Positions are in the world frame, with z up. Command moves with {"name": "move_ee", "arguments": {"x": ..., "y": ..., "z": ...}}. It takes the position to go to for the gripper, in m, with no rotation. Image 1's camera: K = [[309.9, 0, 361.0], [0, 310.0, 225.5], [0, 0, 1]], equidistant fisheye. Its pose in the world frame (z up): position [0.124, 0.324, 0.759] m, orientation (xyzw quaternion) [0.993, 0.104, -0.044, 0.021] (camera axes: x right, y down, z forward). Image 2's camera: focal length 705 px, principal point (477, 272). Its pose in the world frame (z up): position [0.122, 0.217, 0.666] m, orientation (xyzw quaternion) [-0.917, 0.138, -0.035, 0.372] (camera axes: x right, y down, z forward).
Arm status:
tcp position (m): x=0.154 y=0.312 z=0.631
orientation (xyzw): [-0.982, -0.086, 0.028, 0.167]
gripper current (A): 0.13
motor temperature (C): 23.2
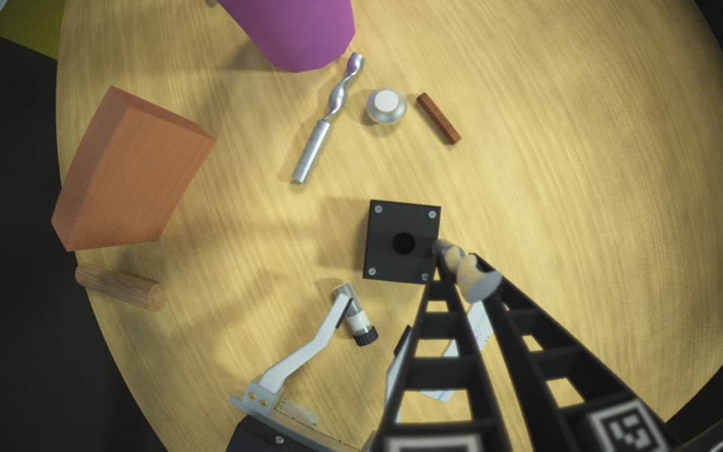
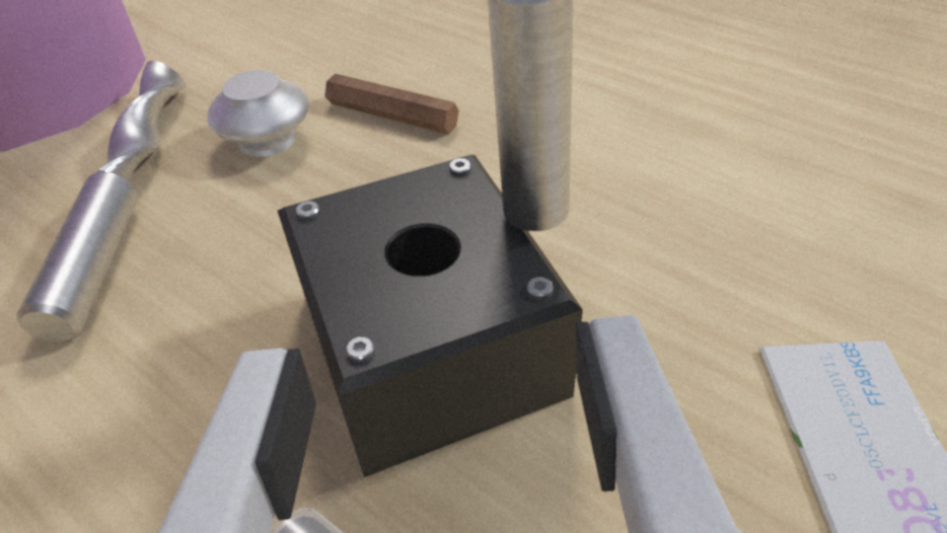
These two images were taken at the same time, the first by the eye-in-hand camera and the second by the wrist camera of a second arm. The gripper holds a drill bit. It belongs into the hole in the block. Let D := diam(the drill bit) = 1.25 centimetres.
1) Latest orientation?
[-0.982, -0.086, 0.028, 0.167]

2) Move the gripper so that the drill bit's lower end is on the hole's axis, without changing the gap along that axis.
{"name": "move_ee", "arguments": {"x": 0.132, "y": 0.310, "z": 0.631}}

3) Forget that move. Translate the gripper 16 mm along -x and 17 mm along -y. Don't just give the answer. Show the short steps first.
Now at x=0.154 y=0.312 z=0.631
Move by x=-0.016 y=-0.017 z=0.000
x: 0.154 - 0.016 = 0.138
y: 0.312 - 0.017 = 0.295
z: 0.631 + 0.000 = 0.631
Answer: {"name": "move_ee", "arguments": {"x": 0.138, "y": 0.295, "z": 0.631}}
